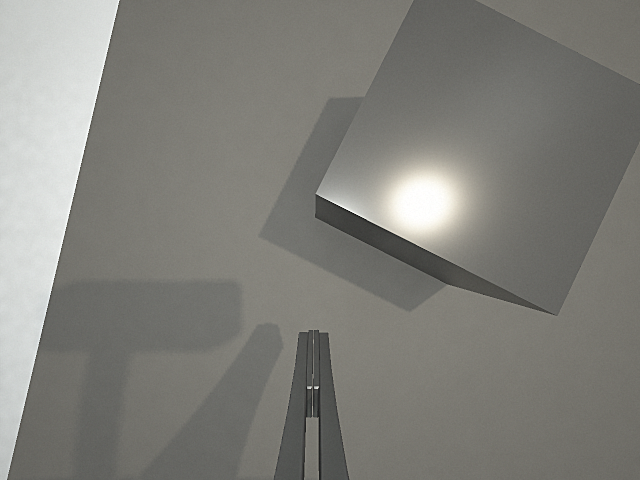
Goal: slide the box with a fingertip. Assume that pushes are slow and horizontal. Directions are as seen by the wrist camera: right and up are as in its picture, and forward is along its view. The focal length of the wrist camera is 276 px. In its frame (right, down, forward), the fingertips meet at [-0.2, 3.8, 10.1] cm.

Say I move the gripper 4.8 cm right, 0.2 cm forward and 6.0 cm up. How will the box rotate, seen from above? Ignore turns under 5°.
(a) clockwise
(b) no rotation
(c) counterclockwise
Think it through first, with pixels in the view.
The push goes from [313, 344] to [441, 181].
In the view, it goes mostly up.
The center of mass is at [440, 173]. Projected to the push's height, it's at [462, 160].
The push's line passes through the center of mass.
Pushing up, through the center of mass, slides it with almost no turn.
Answer: b
